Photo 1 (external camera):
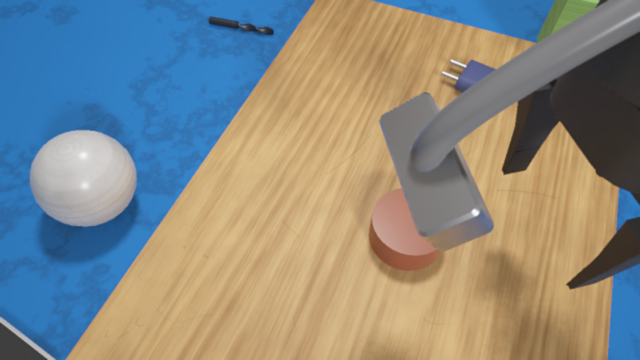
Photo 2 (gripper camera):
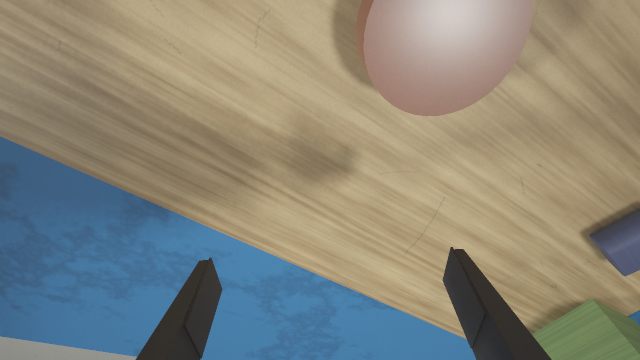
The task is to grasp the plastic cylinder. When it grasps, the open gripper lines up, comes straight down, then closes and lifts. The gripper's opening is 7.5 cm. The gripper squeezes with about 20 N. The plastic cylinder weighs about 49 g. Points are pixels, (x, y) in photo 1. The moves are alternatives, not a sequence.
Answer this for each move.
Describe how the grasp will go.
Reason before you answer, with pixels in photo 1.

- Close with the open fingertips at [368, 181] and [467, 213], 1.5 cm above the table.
Way in: clear.
The fingers overlap it by 0.9 cm from their tips.
They only catch its edge, so the first finger pushes it aside.
Answer: A finger catches its edge, and pushes it aside.

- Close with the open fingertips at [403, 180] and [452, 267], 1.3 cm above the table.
Way in: clear.
The fingers overlap it by 1.2 cm from their tips.
Width at the pads: 5.0 cm
Once gripped, the pads press on it about 15° from head-on.
Weight: about 49 g
Center of mass: [408, 228], 1.5 cm horizontally from the middle of where it's gripped
The pads can hold that.
Answer: It's held firmly, and lifts cleanly.

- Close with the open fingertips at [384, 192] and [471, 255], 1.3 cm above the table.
Way in: clear.
The fingers overlap it by 1.1 cm from their tips.
Width at the pads: 5.1 cm
Once gripped, the pads press on it about 15° from head-on.
Weight: about 49 g
Center of mass: [408, 228], 1.2 cm horizontally from the middle of where it's gripped
The pads can hold that.
Answer: It's held firmly, and lifts cleanly.

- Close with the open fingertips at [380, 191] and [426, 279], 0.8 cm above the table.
Way in: clear.
The fingers overlap it by 1.6 cm from their tips.
Width at the pads: 5.2 cm
Once gripped, the pads press on it head-on.
Weight: about 49 g
Center of mass: [408, 228], 0.4 cm horizontally from the middle of where it's gripped
The pads can hold that.
Answer: It's held firmly, and lifts cleanly.

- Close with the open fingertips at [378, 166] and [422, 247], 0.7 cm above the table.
Way in: a finger hits the plastic cylinder at [437, 233].
Answer: A finger hits the plastic cylinder on the way in.

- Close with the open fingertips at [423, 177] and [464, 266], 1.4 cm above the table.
Way in: clear.
The fingers overlap it by 1.0 cm from their tips.
They meet a corner or a slope.
That's too steep for friction to hold.
Answer: It slips out as the fingers close.
